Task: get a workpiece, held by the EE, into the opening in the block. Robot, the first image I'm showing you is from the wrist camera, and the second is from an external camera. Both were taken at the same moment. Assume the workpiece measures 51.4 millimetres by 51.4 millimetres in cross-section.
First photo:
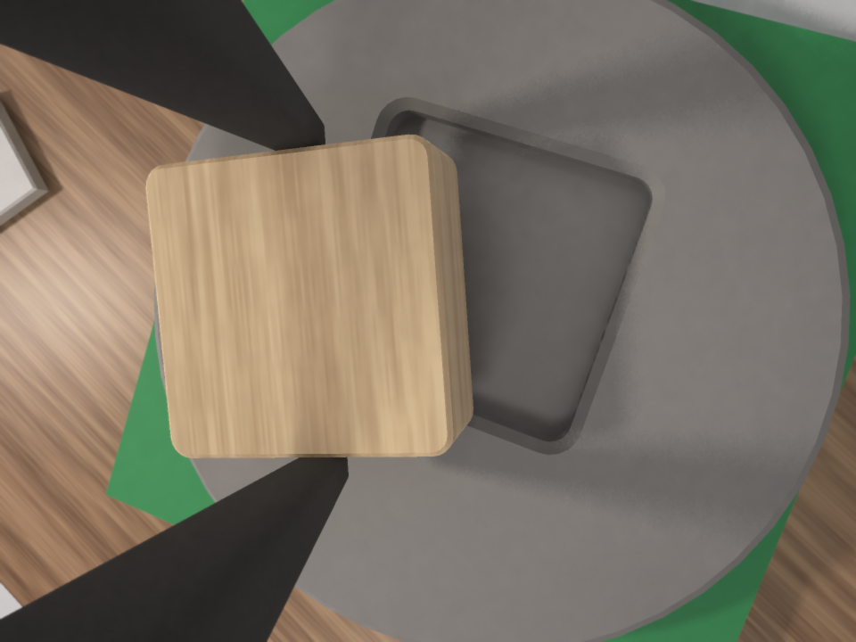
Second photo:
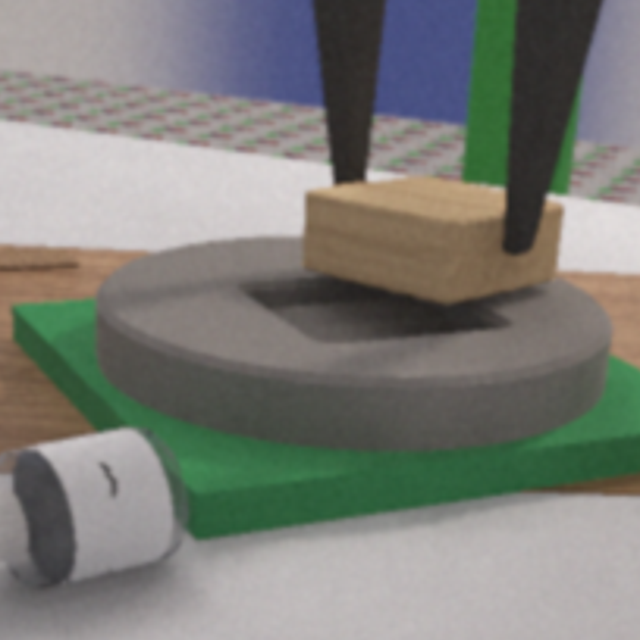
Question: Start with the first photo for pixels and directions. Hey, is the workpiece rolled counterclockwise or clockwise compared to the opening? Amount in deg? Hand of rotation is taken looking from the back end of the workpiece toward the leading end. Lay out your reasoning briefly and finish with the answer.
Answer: Across its leading end, its midline runs from (325, 170) to (346, 425)
Matched to the opening, that would run from (373, 175) to (301, 417)
So it's rolled about 22° counterclockwise
Final answer: 22° counterclockwise
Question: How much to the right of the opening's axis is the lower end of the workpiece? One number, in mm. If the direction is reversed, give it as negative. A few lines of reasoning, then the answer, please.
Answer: Leading end at (336, 299), opening at (476, 274)
Gap along the axis ≈ 3.0 mm
Pushed straight in, it lands at (341, 299)
Its miss has a component of 135.5 px left
Scale that way ≈ 5.01 px/mm
Offset = 135.5 / 5.01 = 27.0 mm
Final answer: -27.0
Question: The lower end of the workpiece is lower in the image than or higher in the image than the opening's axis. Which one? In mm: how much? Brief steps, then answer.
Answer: Leading end at (336, 299), opening at (476, 274)
Gap along the axis ≈ 3.0 mm
Pushed straight in, it lands at (341, 299)
Its miss has a component of 24.7 px toward the bottom of the picture
Scale that way ≈ 5.15 px/mm
Offset = 24.7 / 5.15 = 4.8 mm
Final answer: 4.8 mm lower
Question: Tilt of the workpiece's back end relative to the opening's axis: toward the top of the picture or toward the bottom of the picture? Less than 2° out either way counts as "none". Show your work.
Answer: Leading end at (336, 299)
20 mm back along its center line: (292, 306)
If it were straight, that would be at (296, 303)
The difference has a component of 3.3 px toward the bottom of the picture
At about 6.02 px/mm, that's 3.3 / 6.02 = 0.5 mm
Its back end leans asin(0.5 / 20) = 1° that way, so its leading end points toward the top of the picture
Final answer: none
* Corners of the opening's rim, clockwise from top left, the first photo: (392, 102), (660, 182), (562, 450), (313, 356)
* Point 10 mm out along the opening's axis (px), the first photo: (469, 274)
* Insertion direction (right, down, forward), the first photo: [0.20, -0.06, 0.98]
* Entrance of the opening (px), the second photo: (372, 304)
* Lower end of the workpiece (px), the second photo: (429, 273)
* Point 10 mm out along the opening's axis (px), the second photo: (374, 266)
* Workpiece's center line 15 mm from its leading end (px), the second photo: (434, 217)
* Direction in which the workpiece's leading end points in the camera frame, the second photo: [-0.06, 0.89, 0.45]
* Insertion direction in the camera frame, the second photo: [-0.06, 0.87, 0.49]
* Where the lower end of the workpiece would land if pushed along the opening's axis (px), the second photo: (428, 284)
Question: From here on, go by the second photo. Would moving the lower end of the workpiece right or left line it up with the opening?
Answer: Left
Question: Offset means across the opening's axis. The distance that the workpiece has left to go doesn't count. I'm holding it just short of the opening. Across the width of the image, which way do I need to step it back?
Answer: To the left.
